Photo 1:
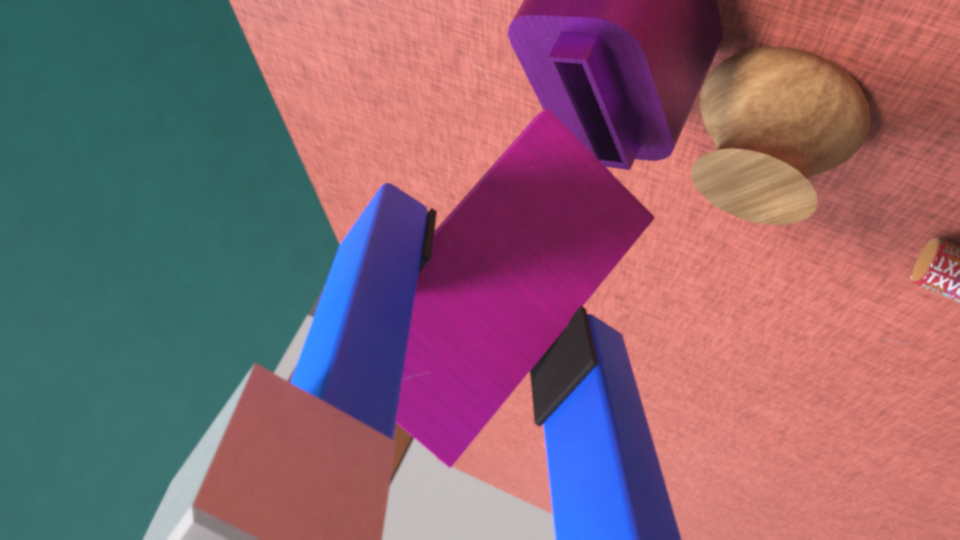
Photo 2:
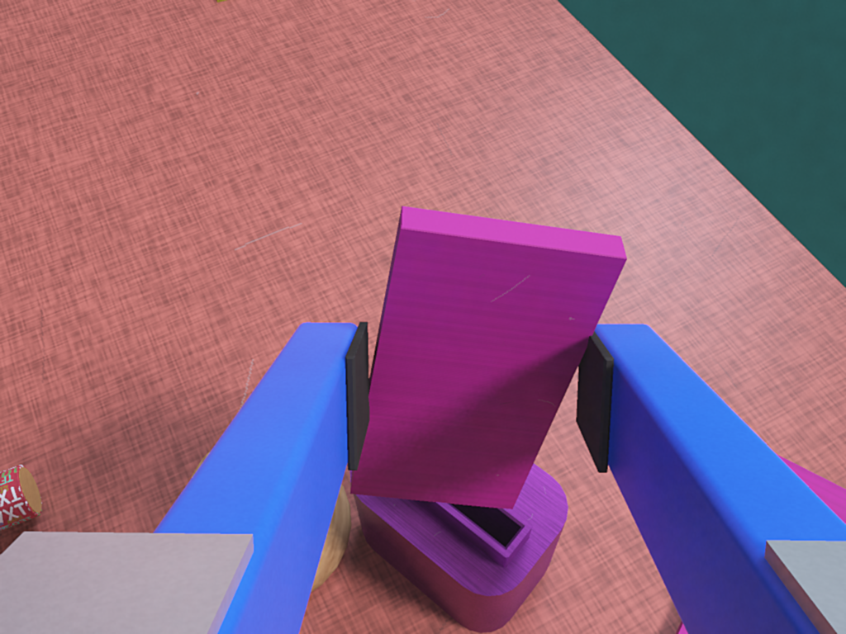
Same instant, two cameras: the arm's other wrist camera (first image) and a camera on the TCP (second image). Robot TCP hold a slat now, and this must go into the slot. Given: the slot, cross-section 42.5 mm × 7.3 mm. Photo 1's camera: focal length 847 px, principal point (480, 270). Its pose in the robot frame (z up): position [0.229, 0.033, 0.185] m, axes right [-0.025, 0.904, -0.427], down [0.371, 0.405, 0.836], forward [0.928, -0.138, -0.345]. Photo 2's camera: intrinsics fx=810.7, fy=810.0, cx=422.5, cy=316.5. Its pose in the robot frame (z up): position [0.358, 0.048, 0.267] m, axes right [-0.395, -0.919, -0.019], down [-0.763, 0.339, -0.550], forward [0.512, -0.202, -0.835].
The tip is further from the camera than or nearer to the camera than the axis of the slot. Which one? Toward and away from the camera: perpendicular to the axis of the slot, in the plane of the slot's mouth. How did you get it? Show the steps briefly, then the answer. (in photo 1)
Photo 1: tip at (597, 165), slot at (591, 117)
Photo 2: tip at (432, 491), slot at (451, 487)
Let g be the gap along the axis, d the offset away from photo 1's camera, and s the offset to the right in photo 1
s ≈ 7.3 mm
In photo 1 it looks 10.6 mm out along the axis: 0.84 g + 0.54 d - 0.01 s = 10.6
In photo 2 it looks -1.0 mm out along the axis: 0.37 g + 0.87 d - 0.33 s = -1.0
Solving: g = 16.1 mm, d = -5.2 mm
Answer: Nearer

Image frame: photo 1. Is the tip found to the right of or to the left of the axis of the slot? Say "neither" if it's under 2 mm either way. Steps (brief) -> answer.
Tip at (597, 165), slot at (591, 117)
Gap along the axis ≈ 15.9 mm
Pushed straight in, it lands at (619, 119)
Its miss has a component of 26.3 px to the right
Scale that way ≈ 3.6 px/mm
Offset = 26.3 / 3.6 = 7.3 mm
Answer: Right

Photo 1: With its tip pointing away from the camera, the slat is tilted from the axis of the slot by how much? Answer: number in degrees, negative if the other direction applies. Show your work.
If it were straight, the slat would be seen about 60° from end-on
It's seen about 68° from end-on
Its rear end leans 68 - 60 = 8° further from the camera, so its tip points nearer to the camera
Answer: -8

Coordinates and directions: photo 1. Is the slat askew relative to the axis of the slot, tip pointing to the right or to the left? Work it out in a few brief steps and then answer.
Tip at (597, 165)
50 mm back along its center line: (478, 305)
If it were straight, that would be at (521, 324)
The difference has a component of 47.3 px to the left
At about 3.96 px/mm, that's 47.3 / 3.96 = 11.9 mm
Its rear end leans asin(11.9 / 50) = 14° that way, so its tip points to the right
Answer: Right

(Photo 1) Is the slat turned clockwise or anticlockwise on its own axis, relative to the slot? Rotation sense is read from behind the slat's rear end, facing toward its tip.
Anticlockwise

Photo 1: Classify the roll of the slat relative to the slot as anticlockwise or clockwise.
Anticlockwise
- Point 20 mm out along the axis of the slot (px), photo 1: (563, 173)
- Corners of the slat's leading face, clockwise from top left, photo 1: (538, 112), (547, 108), (655, 217), (644, 218)
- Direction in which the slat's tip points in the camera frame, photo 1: [0.64, -0.74, 0.19]
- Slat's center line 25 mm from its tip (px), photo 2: (450, 432)
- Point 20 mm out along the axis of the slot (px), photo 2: (452, 458)
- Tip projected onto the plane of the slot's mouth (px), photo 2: (432, 512)

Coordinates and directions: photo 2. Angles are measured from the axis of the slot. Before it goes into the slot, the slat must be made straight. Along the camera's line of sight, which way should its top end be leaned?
Toward the camera

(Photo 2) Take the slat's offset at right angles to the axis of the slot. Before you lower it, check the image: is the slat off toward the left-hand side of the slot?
Yes

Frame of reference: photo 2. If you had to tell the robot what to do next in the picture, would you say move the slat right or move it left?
I'd say move it right.

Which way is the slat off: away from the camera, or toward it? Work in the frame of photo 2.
toward

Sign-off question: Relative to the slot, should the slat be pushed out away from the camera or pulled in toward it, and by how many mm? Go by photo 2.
Out away from the camera, 7.1 mm

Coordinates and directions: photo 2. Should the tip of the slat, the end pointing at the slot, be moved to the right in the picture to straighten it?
Yes

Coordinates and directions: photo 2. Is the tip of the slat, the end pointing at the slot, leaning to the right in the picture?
No
